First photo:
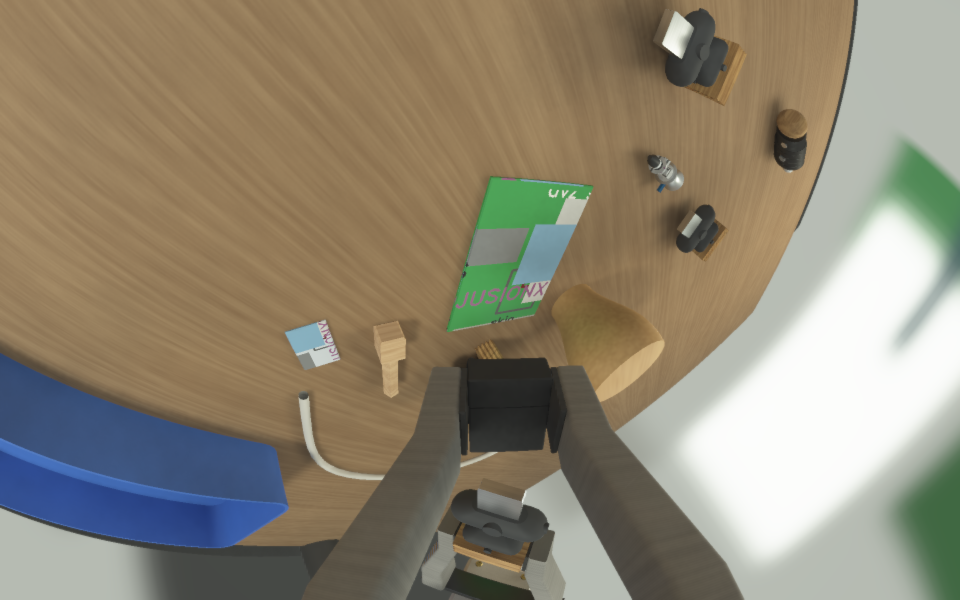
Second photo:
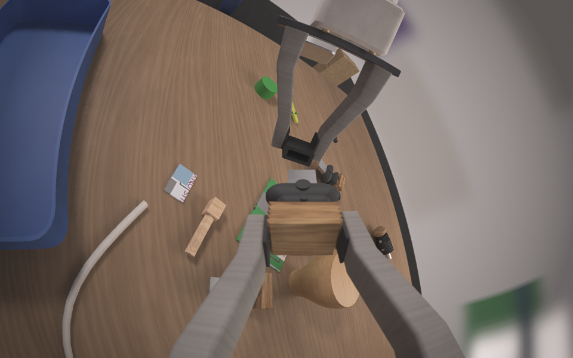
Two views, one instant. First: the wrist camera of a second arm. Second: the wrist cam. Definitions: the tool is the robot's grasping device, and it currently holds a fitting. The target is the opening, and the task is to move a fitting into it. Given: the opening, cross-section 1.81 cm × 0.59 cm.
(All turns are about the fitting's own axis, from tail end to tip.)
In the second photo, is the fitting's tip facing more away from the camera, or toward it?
away

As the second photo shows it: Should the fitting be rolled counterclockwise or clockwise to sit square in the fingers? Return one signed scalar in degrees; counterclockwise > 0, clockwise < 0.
0
